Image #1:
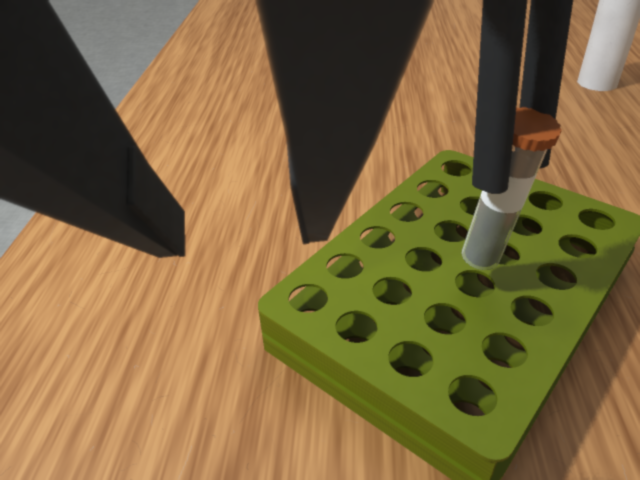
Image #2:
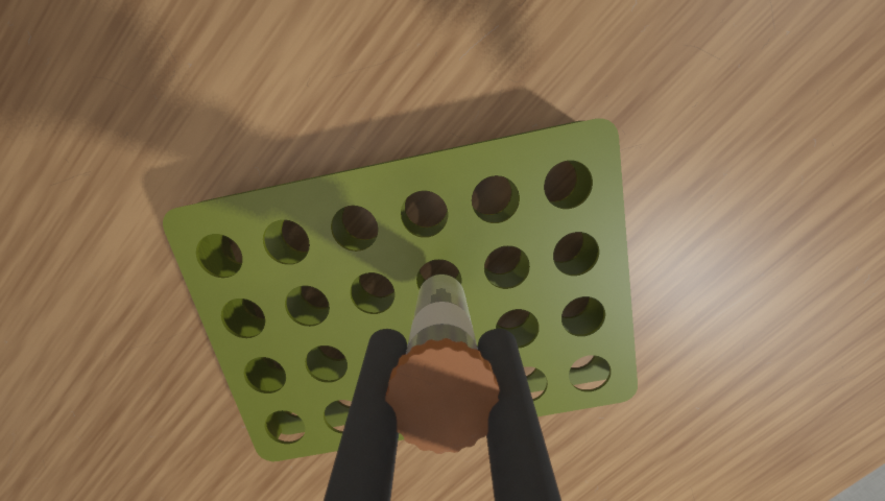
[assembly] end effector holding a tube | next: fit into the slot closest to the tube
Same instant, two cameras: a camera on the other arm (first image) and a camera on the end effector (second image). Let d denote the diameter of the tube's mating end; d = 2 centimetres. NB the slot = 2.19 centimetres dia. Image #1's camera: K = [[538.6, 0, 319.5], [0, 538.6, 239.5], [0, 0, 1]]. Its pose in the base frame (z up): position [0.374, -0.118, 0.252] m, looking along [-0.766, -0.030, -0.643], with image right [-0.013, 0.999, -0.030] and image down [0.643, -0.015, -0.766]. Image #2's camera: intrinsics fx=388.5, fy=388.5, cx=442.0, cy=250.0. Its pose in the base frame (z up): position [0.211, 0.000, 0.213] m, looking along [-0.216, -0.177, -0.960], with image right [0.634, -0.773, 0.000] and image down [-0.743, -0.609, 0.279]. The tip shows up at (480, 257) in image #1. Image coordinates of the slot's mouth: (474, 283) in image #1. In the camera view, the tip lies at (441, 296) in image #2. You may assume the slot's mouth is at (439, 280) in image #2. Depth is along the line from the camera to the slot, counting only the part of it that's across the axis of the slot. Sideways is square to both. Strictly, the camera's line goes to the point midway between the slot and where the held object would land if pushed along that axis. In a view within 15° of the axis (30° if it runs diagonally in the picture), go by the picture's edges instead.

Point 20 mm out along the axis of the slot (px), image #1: (480, 256)
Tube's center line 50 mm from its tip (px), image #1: (507, 184)
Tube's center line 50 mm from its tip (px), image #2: (442, 341)
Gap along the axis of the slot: 20.6 mm
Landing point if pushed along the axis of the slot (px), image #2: (441, 279)
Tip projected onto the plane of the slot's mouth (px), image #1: (474, 284)
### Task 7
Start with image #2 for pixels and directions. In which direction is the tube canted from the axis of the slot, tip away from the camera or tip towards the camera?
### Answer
Away
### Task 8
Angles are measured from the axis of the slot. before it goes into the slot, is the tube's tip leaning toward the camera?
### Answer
no
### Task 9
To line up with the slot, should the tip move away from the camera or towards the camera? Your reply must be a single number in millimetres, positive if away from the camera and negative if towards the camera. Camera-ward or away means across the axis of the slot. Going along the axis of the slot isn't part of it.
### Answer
0.5
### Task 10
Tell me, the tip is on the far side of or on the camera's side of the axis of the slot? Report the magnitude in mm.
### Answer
Camera's side, 0.5 mm
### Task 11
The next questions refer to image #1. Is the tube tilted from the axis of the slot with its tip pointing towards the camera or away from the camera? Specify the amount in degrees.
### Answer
Away, 4°
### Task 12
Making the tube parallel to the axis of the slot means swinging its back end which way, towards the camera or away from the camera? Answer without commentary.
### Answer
Away
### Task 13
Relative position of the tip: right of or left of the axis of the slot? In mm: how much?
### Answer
Left, 0.2 mm
